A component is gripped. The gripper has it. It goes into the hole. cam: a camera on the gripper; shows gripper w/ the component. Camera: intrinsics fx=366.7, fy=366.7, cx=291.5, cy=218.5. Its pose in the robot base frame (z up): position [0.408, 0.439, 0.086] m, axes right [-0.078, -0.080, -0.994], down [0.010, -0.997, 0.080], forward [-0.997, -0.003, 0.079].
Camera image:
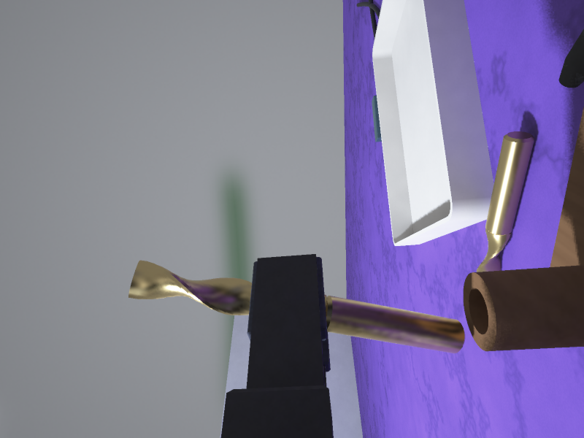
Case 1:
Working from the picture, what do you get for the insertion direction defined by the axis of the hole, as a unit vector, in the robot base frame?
[0.00, 0.00, -1.00]
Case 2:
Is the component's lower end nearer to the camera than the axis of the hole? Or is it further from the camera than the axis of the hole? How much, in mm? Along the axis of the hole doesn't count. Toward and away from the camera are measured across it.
Further, 12.1 mm
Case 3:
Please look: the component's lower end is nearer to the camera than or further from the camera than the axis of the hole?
Further
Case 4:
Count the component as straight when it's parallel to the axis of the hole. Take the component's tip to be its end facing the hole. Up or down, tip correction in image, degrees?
Up 11.8°
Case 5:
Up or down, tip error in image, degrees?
Down 11.8°
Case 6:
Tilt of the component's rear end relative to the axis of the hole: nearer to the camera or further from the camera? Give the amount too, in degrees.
Nearer, 18.4°
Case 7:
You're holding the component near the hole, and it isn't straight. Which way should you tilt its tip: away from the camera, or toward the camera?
toward
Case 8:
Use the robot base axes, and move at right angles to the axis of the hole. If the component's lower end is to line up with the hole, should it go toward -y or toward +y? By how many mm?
+y, 10.6 mm
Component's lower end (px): (456, 336)
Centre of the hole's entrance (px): (478, 310)
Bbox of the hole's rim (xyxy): [468, 287, 488, 334]
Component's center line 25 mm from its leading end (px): (385, 323)
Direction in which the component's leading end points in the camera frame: [0.96, 0.21, 0.16]
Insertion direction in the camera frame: [0.99, -0.08, -0.08]
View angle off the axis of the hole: 69.3°
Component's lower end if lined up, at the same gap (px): (465, 311)
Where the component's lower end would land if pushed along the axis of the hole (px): (468, 336)
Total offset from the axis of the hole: 14.1 mm
